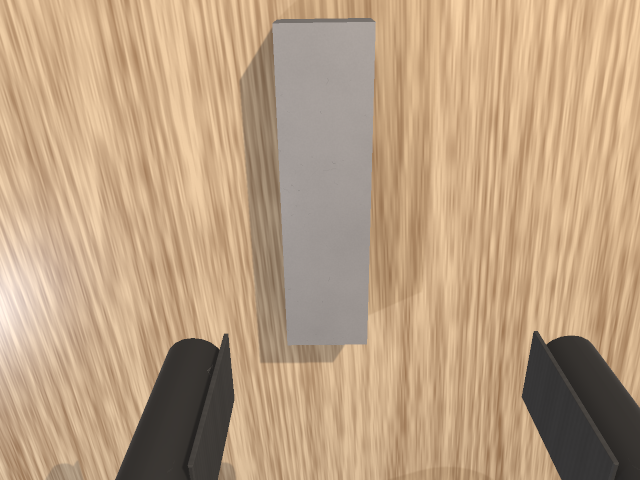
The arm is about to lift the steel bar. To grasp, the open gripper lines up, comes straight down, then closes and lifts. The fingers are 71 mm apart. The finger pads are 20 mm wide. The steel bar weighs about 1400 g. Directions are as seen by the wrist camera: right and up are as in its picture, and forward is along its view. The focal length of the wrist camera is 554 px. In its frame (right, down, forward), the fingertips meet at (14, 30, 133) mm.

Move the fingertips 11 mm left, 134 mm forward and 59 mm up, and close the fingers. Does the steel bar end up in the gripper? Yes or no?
Yes
